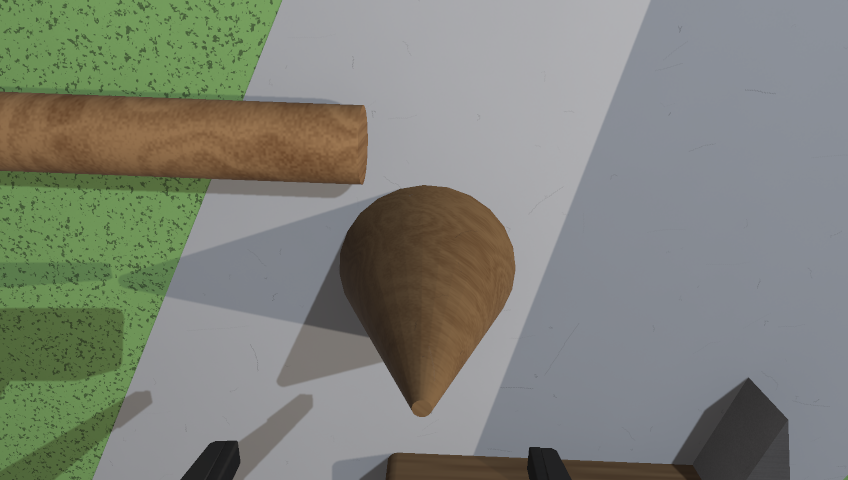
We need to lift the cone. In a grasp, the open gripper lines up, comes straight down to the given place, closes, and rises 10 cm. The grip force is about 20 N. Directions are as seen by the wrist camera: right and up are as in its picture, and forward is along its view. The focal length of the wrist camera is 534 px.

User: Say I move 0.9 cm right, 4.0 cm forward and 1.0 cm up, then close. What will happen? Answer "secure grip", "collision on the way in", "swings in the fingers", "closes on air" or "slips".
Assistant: secure grip

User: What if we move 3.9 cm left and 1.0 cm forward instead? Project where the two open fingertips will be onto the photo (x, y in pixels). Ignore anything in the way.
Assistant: (89, 433) and (352, 438)

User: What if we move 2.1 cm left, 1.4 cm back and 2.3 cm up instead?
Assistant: (104, 358) and (429, 364)

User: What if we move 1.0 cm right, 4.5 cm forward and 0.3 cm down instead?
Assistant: (324, 400) and (531, 404)

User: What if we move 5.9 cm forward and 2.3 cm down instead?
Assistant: (302, 448) and (492, 452)

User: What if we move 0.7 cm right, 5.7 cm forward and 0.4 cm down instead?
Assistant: (321, 392) and (514, 396)
